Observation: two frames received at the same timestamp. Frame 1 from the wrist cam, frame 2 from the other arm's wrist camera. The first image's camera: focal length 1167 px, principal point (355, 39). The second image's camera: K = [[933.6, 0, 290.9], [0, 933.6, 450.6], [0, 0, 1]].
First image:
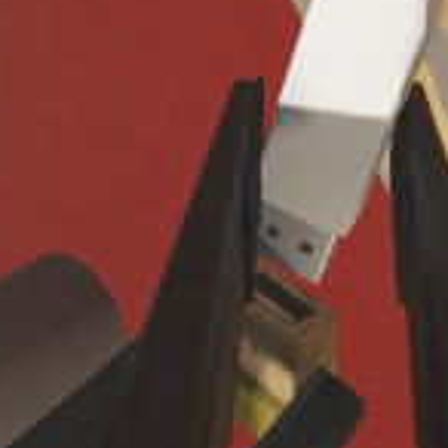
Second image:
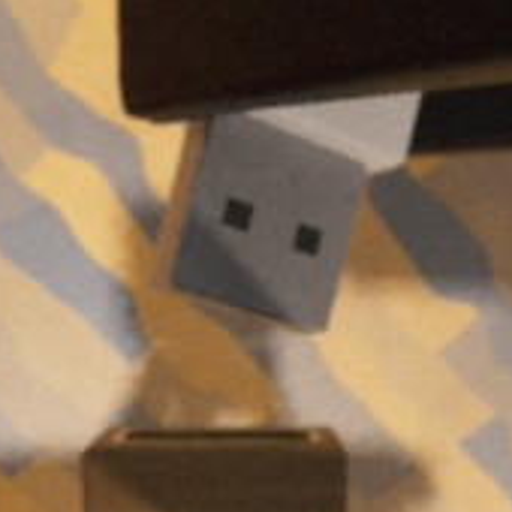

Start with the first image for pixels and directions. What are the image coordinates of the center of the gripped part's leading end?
(285, 257)

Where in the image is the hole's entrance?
(276, 299)

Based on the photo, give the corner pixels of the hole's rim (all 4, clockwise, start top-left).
(236, 286), (261, 271), (317, 311), (292, 328)

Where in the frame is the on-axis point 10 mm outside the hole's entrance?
(275, 247)

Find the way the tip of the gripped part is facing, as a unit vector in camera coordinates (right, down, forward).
[-0.29, 0.79, 0.54]

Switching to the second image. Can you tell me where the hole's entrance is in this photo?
(217, 436)

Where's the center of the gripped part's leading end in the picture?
(238, 311)

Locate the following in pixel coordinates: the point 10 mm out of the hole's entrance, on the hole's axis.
(216, 288)

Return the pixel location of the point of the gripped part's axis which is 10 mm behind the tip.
(274, 167)

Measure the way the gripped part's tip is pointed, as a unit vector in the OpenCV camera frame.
[-0.24, 0.97, 0.03]

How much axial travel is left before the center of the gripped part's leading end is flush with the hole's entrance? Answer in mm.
8.5 mm

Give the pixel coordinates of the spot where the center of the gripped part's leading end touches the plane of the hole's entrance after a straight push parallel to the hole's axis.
(238, 434)

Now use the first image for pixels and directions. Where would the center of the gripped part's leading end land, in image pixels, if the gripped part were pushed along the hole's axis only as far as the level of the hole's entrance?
(285, 301)

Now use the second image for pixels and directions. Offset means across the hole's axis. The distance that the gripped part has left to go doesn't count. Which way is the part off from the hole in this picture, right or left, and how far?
Right, 1.4 mm

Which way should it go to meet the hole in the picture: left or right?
Left

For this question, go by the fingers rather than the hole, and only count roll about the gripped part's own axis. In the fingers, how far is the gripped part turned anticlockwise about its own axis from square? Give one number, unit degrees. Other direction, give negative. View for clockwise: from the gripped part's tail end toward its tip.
-21

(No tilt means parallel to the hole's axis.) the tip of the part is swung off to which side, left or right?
left

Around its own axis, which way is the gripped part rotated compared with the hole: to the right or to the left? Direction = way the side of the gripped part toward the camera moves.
Right

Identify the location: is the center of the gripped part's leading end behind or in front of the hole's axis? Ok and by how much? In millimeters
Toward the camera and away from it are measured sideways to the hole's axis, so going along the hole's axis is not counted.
Behind, 0.6 mm

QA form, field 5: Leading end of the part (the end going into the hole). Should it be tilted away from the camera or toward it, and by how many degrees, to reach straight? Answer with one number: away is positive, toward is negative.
7°

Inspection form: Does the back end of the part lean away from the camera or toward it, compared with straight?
The back end leans 7° away from the camera.

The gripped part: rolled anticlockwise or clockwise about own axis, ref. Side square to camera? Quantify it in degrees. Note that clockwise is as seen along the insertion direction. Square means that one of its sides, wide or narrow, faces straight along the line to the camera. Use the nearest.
Anticlockwise, 24 deg
